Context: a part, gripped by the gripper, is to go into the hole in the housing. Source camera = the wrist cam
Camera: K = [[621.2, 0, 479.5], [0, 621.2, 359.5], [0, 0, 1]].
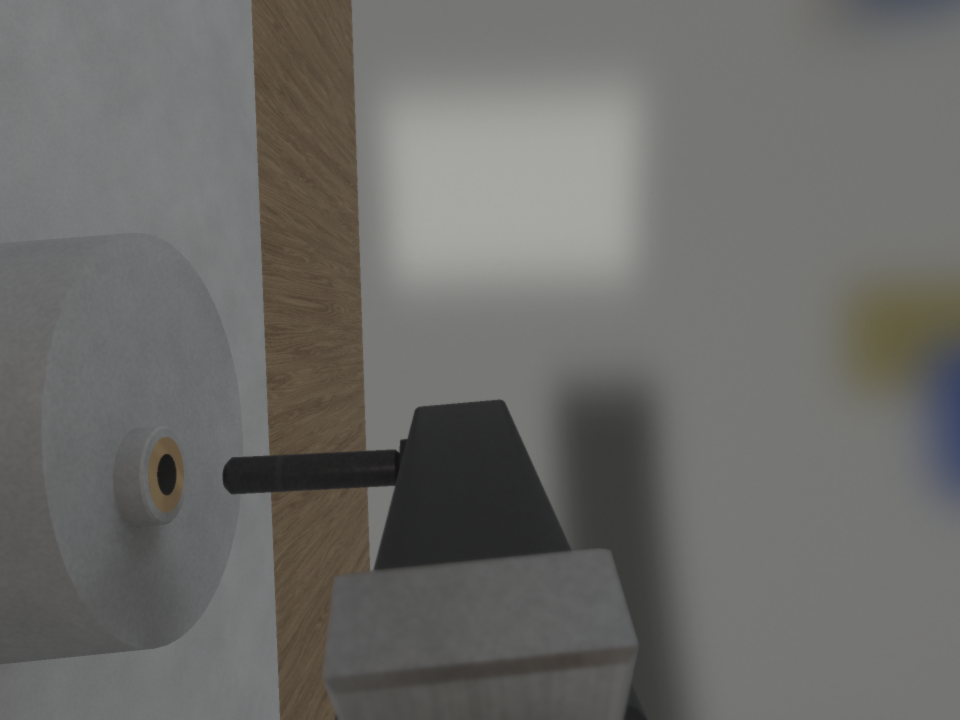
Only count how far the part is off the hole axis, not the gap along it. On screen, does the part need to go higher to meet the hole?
Yes
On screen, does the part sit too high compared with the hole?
No
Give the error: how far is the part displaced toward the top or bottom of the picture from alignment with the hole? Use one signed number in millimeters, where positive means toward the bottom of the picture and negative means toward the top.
+1.2 mm
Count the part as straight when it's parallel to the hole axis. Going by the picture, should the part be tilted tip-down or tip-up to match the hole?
tip-down
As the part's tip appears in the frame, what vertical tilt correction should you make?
Tip tilted down
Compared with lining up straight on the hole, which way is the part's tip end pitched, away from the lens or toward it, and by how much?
Toward the lens, 2.2°
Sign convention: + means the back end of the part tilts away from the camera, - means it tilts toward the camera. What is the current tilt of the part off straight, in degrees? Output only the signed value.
+2.2
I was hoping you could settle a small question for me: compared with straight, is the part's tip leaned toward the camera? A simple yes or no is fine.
Yes
